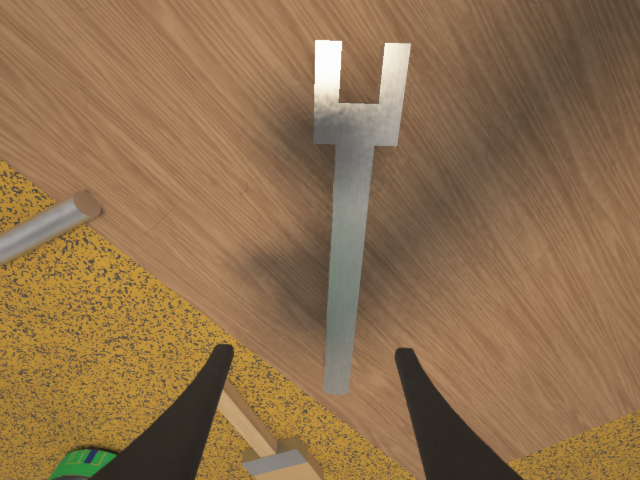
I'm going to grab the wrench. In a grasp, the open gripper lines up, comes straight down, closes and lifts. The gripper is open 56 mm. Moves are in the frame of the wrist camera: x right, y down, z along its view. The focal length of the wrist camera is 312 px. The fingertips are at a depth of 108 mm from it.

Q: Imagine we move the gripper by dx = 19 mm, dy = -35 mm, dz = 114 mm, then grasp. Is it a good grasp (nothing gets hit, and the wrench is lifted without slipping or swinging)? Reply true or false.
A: true

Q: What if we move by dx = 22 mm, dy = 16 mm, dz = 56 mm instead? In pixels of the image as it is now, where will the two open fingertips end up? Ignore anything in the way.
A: (305, 342) and (411, 344)
